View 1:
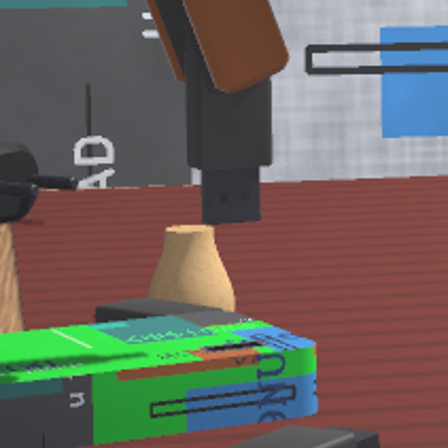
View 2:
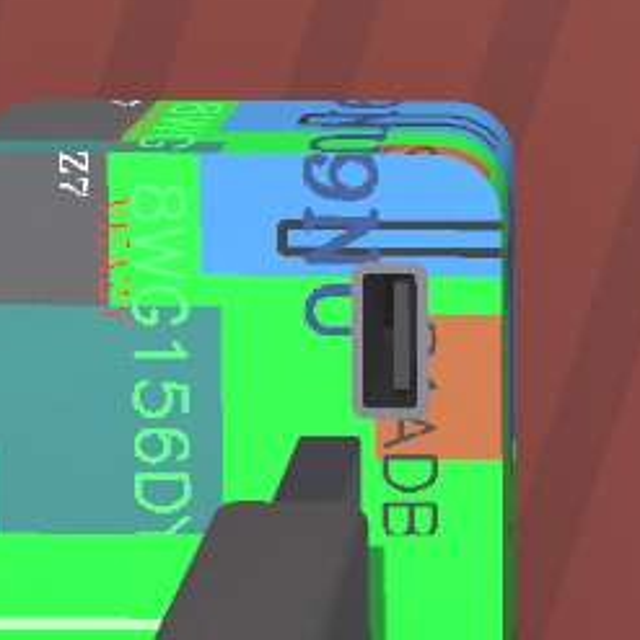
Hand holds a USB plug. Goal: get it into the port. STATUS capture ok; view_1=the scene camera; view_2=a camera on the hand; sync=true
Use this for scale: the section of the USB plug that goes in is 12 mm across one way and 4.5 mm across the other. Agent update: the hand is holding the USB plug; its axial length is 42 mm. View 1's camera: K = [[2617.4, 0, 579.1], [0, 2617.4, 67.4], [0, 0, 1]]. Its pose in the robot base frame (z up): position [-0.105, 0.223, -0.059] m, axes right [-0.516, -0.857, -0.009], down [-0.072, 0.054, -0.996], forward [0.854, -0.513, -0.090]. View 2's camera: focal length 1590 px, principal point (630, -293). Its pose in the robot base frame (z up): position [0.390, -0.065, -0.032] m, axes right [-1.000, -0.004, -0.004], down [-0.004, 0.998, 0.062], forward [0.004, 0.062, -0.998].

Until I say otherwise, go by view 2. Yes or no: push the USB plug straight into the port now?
Yes. It's lined up and straight, so push it straight in.

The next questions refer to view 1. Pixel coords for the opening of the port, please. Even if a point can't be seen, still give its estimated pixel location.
(234, 346)

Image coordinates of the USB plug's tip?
(231, 222)

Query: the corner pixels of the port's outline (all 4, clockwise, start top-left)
(203, 347), (255, 341), (264, 345), (211, 351)

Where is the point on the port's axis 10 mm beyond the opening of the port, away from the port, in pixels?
(233, 300)

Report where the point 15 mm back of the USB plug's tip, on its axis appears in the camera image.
(229, 152)

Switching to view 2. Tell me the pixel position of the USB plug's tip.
(330, 515)

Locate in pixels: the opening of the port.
(389, 340)

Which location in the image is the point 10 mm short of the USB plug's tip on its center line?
(299, 602)

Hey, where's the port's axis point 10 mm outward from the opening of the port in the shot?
(370, 396)

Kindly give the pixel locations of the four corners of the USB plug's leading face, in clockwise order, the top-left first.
(298, 434), (361, 434), (362, 596), (300, 596)

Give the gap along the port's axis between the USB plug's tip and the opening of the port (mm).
27

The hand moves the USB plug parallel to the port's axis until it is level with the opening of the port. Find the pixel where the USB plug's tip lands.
(389, 341)

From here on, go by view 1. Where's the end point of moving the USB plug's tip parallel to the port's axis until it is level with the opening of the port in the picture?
(233, 346)
